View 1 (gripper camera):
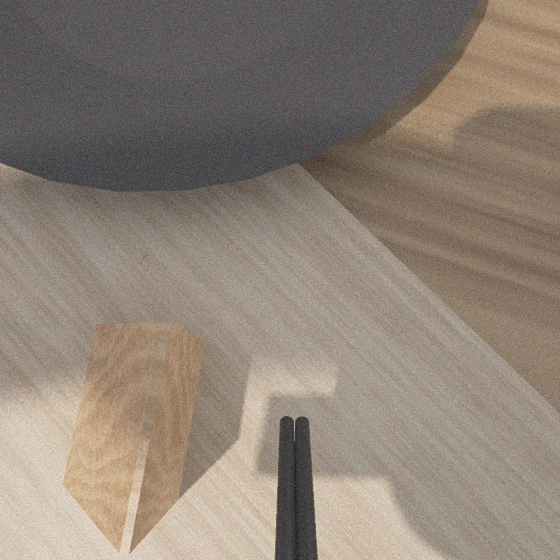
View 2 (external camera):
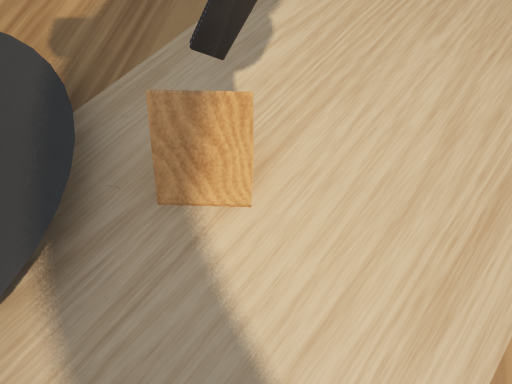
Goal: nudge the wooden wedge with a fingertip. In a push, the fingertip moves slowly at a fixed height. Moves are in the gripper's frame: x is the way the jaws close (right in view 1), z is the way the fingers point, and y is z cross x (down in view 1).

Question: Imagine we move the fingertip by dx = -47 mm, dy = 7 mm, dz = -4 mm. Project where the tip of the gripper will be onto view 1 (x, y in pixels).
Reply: (86, 482)

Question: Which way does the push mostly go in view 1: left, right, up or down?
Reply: left

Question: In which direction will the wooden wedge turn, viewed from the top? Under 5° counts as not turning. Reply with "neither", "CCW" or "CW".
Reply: CW
